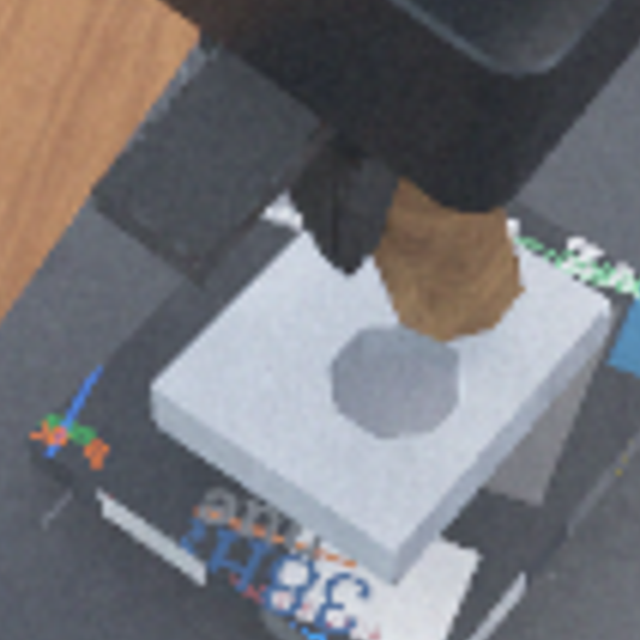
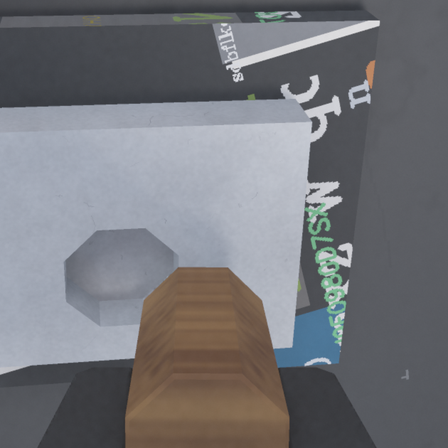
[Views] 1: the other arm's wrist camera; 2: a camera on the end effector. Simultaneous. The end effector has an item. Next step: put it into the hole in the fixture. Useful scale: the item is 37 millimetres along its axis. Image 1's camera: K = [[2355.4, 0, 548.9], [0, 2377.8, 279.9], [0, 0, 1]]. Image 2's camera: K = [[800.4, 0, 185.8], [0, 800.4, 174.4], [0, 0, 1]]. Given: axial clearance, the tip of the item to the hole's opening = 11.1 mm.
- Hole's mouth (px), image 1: (396, 380)
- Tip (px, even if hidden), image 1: (458, 287)
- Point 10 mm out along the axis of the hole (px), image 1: (398, 341)
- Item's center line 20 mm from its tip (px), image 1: (425, 201)
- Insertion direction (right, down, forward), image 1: [-0.07, 0.57, 0.82]
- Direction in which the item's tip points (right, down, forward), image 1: [0.20, 0.58, 0.79]
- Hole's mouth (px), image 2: (122, 278)
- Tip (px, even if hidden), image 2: (202, 321)
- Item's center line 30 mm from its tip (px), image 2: (206, 419)
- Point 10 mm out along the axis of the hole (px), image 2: (125, 313)
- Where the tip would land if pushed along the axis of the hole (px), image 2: (193, 283)
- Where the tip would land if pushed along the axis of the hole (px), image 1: (456, 330)
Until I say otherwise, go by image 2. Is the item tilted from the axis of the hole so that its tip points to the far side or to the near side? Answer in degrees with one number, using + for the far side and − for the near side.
14
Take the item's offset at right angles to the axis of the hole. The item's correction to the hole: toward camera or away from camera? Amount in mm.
Toward camera, 3.4 mm.
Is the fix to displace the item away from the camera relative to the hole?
No
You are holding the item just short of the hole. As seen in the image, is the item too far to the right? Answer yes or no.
Yes
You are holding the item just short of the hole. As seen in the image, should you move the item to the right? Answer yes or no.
No
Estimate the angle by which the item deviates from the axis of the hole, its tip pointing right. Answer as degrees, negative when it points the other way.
6
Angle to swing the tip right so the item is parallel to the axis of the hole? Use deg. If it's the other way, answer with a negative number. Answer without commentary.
-6
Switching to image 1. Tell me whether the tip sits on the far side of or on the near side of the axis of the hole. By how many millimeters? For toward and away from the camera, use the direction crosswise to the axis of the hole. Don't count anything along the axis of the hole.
Far side, 9.0 mm
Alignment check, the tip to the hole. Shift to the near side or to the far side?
Near side
